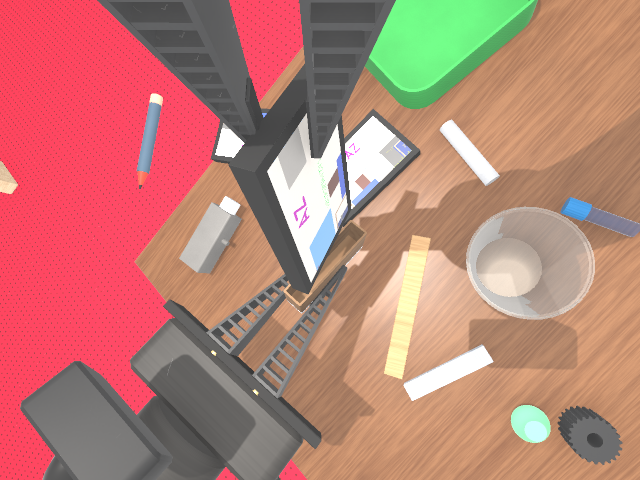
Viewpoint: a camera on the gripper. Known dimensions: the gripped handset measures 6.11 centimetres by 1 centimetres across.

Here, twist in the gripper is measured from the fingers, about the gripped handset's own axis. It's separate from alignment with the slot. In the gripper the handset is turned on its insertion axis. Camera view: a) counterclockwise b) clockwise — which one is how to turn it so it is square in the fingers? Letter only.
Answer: a

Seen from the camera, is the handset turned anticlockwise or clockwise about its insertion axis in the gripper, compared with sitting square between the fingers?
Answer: Clockwise

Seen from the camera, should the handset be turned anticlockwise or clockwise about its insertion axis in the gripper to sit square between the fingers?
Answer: Anticlockwise

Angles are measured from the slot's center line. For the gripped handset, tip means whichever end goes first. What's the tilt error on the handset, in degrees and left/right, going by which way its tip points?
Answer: 9° right

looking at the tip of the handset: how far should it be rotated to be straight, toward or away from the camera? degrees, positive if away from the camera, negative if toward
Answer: +10°

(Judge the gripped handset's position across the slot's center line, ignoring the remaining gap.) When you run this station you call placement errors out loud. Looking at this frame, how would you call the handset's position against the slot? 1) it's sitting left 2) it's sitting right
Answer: 1

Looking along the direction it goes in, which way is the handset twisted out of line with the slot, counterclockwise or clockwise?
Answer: It's twisted 17° counterclockwise out of line.

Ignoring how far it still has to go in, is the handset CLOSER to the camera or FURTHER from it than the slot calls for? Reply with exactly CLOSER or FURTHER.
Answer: FURTHER

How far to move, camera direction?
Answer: 2 mm toward the camera.
